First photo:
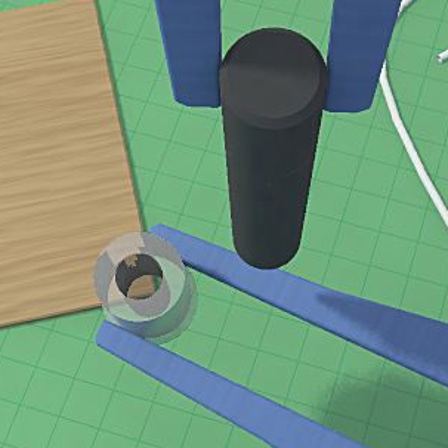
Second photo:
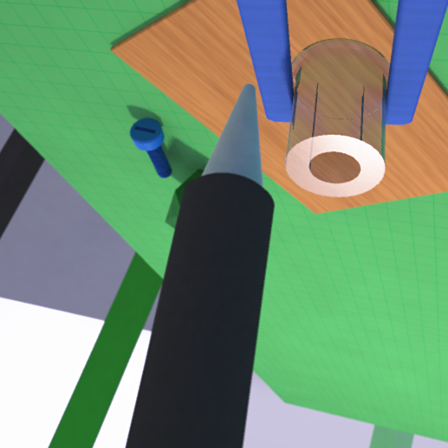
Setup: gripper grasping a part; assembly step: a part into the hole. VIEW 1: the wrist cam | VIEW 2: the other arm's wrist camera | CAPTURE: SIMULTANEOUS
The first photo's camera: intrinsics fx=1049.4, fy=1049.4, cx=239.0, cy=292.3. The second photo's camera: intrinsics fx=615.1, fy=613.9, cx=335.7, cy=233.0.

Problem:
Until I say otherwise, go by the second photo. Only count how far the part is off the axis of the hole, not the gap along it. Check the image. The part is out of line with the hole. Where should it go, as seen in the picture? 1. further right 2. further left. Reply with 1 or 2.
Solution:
1
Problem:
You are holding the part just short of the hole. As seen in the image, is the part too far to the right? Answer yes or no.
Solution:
No
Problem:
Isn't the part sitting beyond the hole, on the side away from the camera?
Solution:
No
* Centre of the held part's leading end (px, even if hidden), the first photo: (265, 263)
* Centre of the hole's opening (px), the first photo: (139, 276)
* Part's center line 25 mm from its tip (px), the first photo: (266, 232)
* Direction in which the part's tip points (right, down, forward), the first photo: [0.02, 0.20, 0.98]
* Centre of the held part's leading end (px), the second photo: (249, 88)
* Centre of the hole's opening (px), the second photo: (334, 168)
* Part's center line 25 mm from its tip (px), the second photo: (225, 219)
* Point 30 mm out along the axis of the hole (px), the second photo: (324, 310)
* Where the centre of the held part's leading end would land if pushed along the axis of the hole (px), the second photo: (251, 76)
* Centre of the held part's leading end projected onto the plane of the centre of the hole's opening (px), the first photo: (265, 266)
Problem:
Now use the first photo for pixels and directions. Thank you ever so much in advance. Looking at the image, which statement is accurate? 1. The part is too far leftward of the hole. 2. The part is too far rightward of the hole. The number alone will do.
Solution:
2
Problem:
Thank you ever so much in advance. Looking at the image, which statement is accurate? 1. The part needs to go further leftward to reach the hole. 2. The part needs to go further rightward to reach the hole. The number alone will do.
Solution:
1
